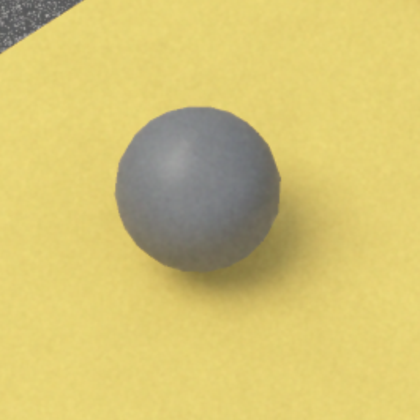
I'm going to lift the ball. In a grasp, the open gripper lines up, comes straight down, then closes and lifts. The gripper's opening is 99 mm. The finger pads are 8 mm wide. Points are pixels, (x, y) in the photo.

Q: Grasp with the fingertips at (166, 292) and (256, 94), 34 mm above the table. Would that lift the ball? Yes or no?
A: Yes
